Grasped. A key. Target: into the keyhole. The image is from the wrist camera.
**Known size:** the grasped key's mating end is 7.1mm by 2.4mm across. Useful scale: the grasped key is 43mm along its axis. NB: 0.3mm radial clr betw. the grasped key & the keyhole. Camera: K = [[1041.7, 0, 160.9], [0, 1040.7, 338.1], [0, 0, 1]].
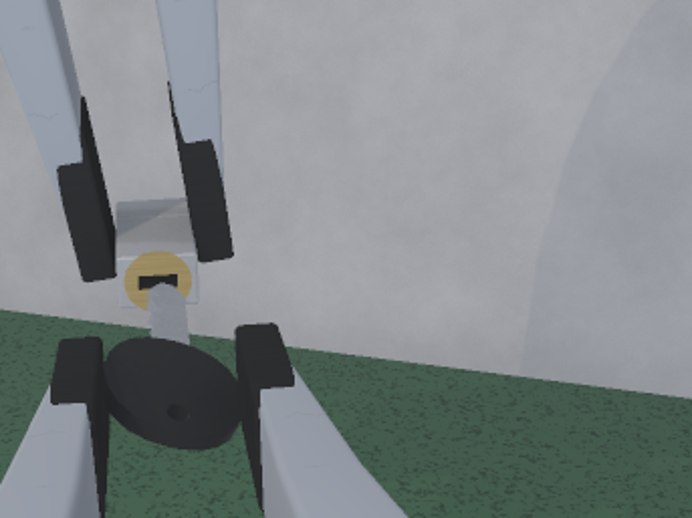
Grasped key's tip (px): [164, 288]
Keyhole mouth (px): [157, 281]
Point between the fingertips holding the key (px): [171, 376]
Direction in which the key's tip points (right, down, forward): [-0.04, -0.60, 0.80]
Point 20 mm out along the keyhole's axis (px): [162, 330]
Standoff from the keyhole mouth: 1 mm
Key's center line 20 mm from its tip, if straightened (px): [169, 337]
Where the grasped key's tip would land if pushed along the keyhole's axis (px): [164, 286]
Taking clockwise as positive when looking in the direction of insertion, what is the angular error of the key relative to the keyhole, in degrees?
20°
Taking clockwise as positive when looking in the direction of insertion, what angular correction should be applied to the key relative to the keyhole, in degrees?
-20°
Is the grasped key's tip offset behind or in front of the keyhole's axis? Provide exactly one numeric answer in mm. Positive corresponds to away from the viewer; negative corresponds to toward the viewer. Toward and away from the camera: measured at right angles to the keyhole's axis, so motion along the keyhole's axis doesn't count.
1
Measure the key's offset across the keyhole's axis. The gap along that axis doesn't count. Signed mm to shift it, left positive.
1 mm
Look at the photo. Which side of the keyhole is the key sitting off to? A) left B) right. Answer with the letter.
B
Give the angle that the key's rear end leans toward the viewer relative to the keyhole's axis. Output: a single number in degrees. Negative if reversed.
-9
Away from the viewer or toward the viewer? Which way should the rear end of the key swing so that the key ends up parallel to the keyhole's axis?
Toward
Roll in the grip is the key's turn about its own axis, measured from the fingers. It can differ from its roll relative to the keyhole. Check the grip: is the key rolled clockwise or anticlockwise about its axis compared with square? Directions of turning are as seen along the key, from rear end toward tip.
Clockwise
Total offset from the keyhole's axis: 2 mm
